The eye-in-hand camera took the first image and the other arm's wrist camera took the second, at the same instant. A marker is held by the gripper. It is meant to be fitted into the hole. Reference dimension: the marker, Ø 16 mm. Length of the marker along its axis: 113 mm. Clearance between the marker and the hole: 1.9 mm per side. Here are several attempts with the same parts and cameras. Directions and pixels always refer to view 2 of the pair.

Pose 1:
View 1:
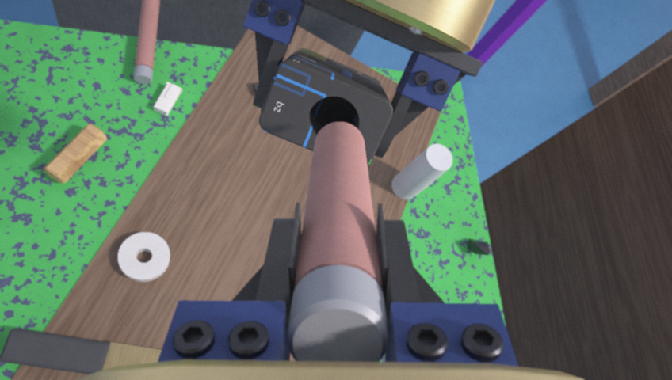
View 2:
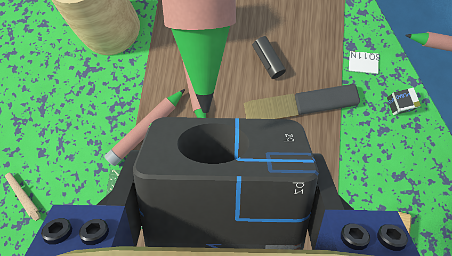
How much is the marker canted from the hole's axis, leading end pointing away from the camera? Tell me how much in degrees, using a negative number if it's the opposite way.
-5
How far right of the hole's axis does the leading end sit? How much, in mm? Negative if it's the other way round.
-1.9
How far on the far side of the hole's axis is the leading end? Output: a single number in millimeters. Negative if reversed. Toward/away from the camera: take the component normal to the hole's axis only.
-1.9
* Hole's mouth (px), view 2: [213, 141]
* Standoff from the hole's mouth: 10.5 mm

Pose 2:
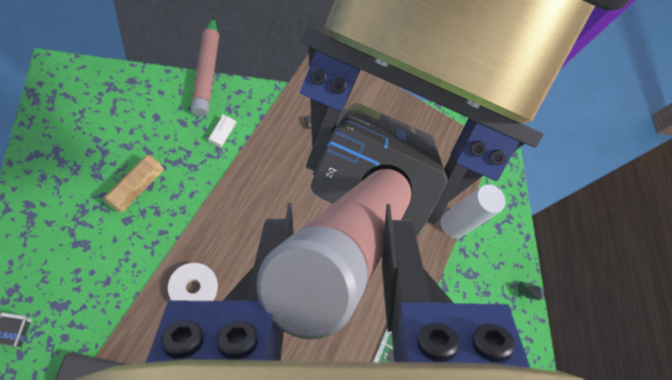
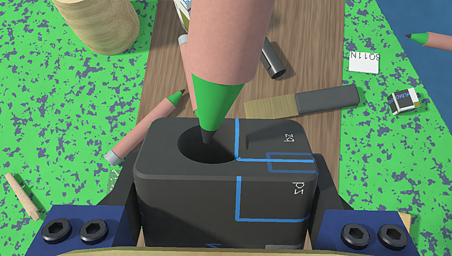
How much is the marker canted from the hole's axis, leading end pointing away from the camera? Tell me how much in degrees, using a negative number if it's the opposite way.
+5
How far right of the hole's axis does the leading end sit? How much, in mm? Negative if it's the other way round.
-1.9
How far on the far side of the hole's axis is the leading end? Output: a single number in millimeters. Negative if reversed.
-4.1
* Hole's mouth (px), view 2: [213, 141]
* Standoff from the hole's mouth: 2.8 mm

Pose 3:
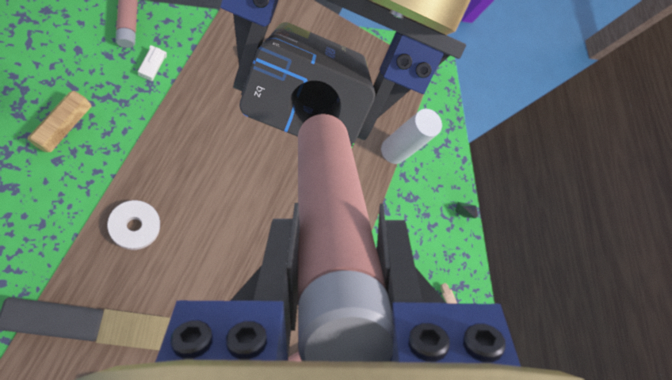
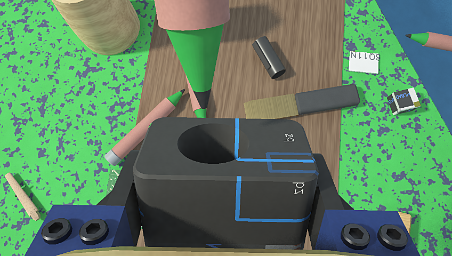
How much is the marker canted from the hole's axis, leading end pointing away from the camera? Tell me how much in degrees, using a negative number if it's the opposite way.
-1
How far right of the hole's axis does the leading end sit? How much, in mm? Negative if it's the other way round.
-2.4
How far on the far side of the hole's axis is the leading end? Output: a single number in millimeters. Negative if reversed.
-0.4
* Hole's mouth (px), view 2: [213, 141]
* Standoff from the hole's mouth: 11.0 mm

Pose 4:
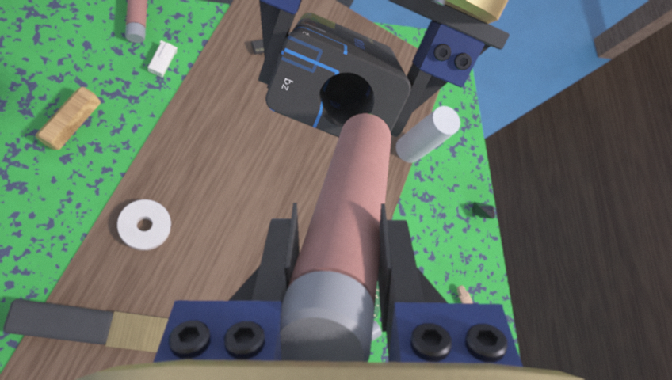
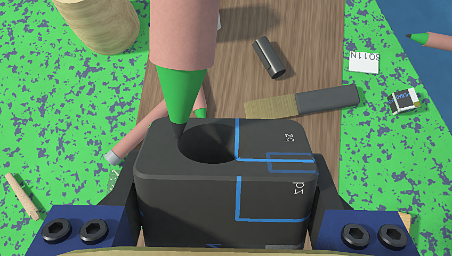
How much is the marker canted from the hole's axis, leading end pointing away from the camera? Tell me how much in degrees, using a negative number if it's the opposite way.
-5
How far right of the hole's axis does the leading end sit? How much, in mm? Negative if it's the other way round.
-9.7
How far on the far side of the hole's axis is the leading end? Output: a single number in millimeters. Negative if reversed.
+2.5
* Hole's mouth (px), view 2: [213, 141]
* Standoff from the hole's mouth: 0.3 mm

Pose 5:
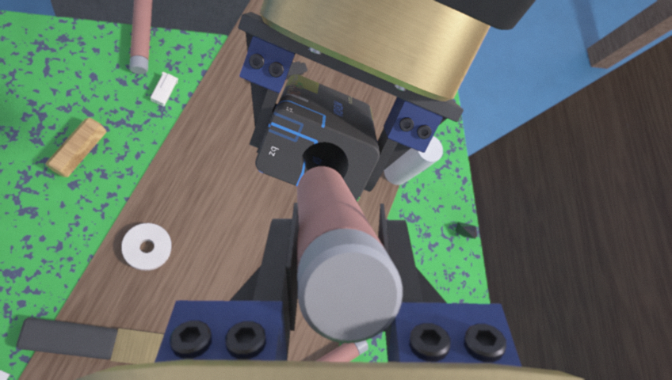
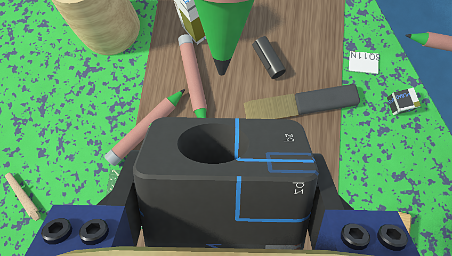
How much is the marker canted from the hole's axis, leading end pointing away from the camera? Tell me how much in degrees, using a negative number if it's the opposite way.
+16
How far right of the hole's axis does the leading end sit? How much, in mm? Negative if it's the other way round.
+2.1
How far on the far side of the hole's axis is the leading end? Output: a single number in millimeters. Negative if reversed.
-1.4
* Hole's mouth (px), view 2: [213, 141]
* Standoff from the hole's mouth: 20.7 mm
